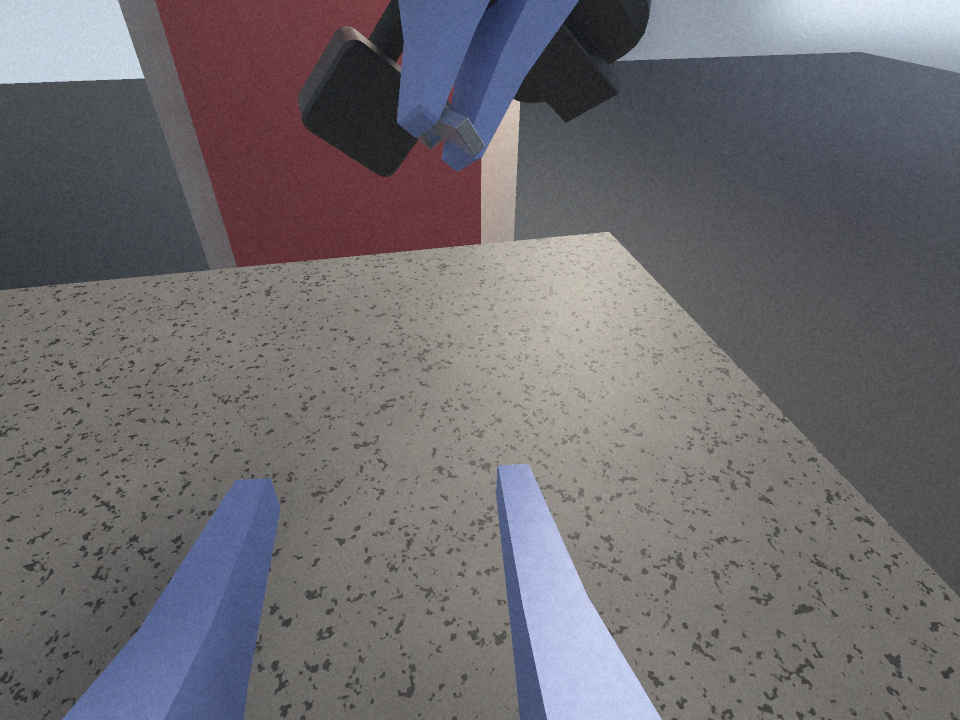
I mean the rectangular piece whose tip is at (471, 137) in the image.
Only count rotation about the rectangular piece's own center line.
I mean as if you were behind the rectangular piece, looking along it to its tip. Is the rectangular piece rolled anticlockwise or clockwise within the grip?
anticlockwise

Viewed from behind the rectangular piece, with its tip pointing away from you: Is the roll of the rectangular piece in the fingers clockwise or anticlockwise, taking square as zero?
anticlockwise

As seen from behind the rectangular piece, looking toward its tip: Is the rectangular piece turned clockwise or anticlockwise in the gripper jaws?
anticlockwise
